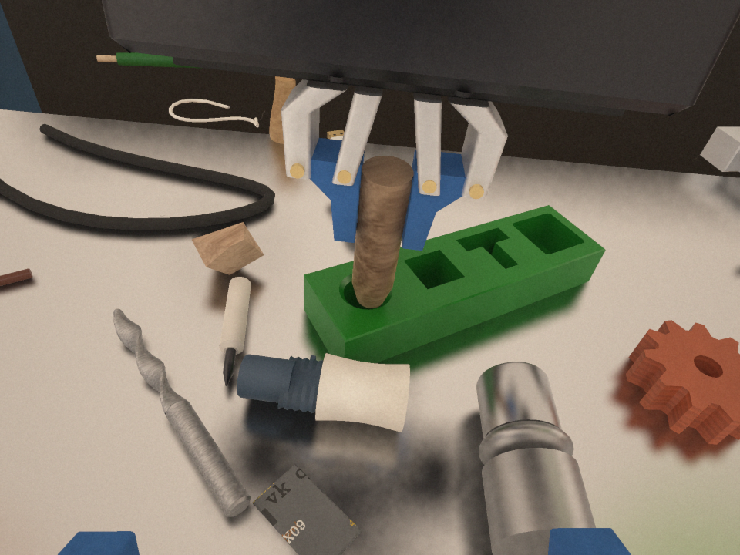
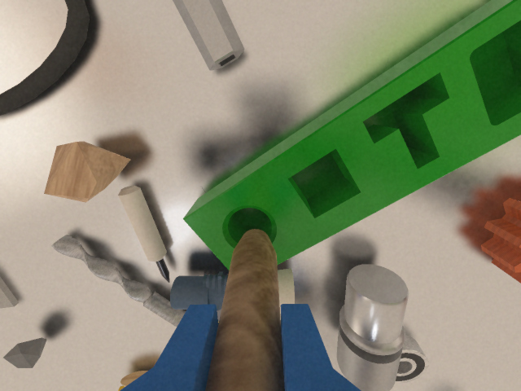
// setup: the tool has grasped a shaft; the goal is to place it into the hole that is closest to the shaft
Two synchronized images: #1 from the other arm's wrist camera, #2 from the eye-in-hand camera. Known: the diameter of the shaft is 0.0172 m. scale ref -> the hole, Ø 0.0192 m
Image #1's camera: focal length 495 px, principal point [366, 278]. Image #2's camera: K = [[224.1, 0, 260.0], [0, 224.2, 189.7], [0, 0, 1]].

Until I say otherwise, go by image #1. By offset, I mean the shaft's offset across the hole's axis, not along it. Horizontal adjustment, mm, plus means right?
-2 mm
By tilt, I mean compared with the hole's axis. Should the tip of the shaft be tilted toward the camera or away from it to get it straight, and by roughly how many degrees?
Toward the camera, 4°
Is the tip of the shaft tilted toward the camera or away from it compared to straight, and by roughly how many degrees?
Away from the camera, 4°
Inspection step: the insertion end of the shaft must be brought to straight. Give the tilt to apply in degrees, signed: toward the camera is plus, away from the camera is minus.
4°
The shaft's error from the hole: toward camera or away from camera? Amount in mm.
Toward camera, 5 mm.
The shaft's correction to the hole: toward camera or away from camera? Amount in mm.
Away from camera, 5 mm.
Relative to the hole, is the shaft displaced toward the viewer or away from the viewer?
Toward the viewer
